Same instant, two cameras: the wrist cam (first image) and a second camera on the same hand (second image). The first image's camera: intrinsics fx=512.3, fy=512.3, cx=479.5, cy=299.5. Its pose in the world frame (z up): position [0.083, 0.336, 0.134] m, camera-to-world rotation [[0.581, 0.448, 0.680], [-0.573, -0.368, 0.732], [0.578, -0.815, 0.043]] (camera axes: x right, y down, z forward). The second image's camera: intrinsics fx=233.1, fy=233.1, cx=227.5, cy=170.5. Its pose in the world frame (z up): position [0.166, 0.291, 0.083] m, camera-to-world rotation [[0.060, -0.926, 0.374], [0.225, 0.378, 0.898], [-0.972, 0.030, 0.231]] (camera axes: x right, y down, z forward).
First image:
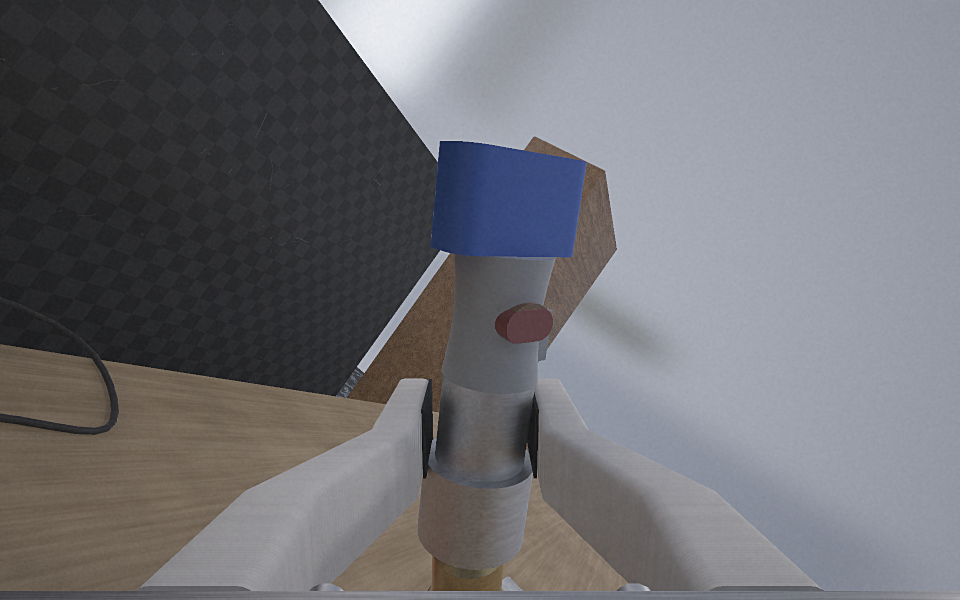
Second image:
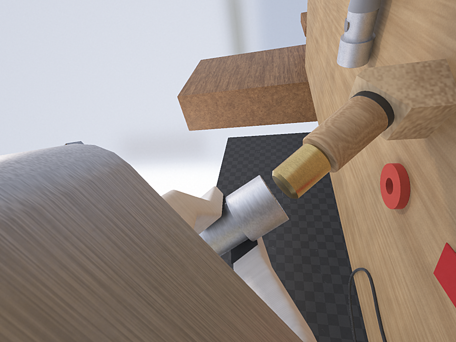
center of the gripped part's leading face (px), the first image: (470, 531)
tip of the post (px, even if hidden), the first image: (469, 540)
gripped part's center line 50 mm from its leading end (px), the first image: (492, 354)
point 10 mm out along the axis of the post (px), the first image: (470, 514)
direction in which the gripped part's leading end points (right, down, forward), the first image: [-0.11, 0.97, 0.22]
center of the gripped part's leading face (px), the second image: (274, 196)
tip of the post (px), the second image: (282, 187)
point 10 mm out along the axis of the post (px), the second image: (268, 198)
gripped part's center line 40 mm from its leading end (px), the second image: (214, 235)
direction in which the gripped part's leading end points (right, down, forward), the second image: [0.82, -0.55, -0.12]
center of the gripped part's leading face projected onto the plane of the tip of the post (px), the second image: (284, 187)
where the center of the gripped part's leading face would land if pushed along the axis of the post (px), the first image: (469, 551)
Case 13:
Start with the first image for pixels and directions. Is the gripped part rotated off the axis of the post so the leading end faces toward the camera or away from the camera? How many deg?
toward, 12°
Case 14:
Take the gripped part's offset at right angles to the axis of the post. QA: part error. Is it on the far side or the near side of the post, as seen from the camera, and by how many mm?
Near side, 3.3 mm
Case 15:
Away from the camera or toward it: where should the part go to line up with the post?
Away from it
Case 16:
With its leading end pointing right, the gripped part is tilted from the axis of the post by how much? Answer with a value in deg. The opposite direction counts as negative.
-3
